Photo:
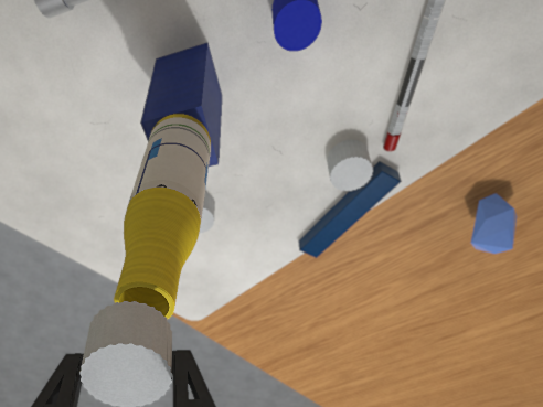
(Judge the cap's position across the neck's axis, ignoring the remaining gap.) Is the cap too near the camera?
Yes
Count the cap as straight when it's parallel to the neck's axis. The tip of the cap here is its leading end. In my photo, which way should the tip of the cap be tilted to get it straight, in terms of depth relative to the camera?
Toward the camera
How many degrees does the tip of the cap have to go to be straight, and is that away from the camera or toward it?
12°, toward the camera
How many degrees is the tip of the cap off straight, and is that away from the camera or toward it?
12°, away from the camera
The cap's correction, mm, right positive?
2 mm
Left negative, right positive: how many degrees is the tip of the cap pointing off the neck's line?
-5°
